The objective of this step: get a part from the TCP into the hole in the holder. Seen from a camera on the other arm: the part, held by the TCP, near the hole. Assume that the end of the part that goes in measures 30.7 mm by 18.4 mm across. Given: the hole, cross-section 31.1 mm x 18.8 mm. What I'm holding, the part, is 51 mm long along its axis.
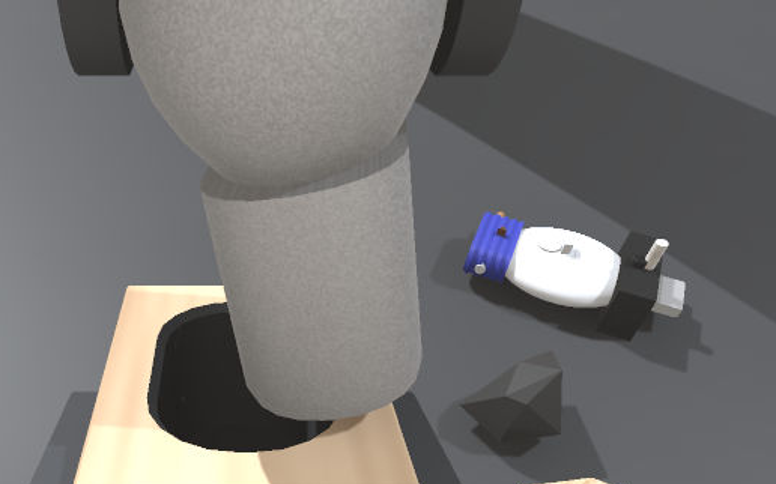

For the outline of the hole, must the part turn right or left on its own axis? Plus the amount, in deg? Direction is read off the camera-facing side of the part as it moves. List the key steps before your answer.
Across its tip, its midline runs from (260, 352) to (415, 336)
Matched to the hole, that would run from (260, 358) to (413, 329)
So it's rolled about 9° left
Answer: right, 9 degrees

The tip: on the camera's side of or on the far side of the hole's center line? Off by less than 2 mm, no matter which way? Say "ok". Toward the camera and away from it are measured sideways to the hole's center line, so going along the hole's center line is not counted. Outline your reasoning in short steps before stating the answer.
Tip at (336, 344), hole at (242, 364)
Gap along the axis ≈ 2.5 mm
Pushed straight in, it lands at (334, 363)
Its miss has a component of 5.8 px away from the camera
Scale that way ≈ 4.41 px/mm
Offset = 5.8 / 4.41 = 1.3 mm
Answer: ok

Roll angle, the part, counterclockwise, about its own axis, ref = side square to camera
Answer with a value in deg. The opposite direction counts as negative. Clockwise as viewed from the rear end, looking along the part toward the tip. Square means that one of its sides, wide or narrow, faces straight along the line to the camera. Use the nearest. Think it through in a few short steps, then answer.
Across its tip, its midline runs from (260, 352) to (415, 336)
Square to the camera, that would run from (260, 356) to (414, 331)
So it's rolled about 6° clockwise
Answer: -6

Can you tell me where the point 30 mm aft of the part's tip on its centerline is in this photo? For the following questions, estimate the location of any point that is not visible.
(294, 53)

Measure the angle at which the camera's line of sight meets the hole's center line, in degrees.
59 degrees

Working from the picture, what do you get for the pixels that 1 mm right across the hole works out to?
8.7

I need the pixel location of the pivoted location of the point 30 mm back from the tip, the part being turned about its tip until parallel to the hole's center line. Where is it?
(365, 45)

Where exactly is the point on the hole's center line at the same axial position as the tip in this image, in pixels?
(243, 345)

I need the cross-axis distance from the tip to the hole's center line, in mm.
10.5 mm
